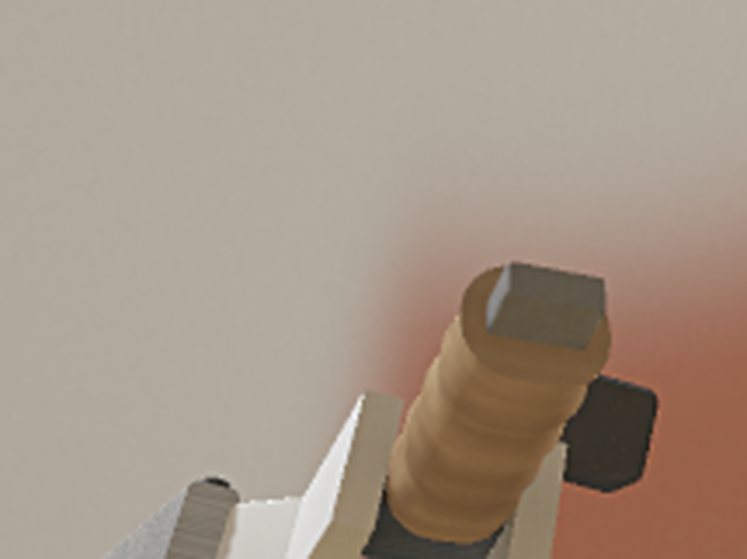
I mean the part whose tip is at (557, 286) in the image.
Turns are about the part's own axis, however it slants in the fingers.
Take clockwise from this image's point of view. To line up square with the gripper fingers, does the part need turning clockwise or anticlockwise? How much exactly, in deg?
Clockwise, 7.0°
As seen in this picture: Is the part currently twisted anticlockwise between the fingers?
Yes
